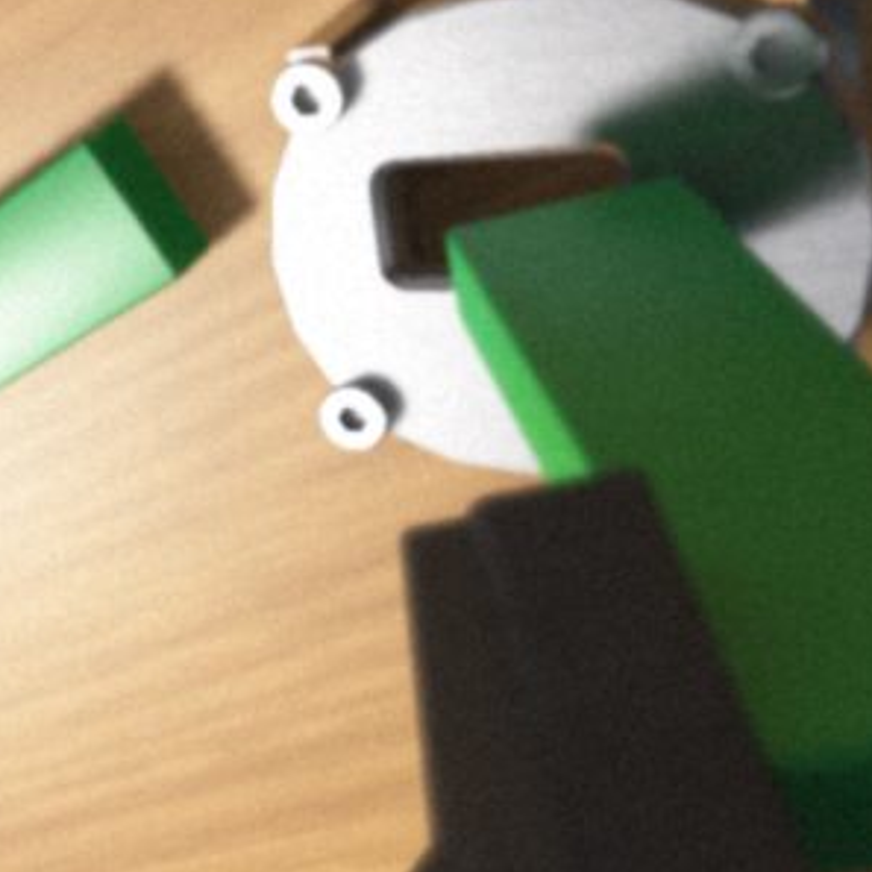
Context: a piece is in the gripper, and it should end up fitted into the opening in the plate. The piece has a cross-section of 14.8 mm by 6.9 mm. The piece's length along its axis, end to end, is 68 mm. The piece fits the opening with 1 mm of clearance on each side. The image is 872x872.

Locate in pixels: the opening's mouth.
(497, 222)

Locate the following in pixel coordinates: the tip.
(563, 247)

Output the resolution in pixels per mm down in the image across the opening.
13.2

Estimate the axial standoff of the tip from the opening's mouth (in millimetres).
3.6 mm

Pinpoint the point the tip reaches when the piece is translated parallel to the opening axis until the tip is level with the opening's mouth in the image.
(580, 226)

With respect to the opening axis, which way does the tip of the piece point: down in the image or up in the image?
Down

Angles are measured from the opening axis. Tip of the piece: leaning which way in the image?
Left

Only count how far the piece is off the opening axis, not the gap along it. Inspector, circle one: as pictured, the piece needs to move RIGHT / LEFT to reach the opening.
Left

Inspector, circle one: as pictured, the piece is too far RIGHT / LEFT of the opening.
Right
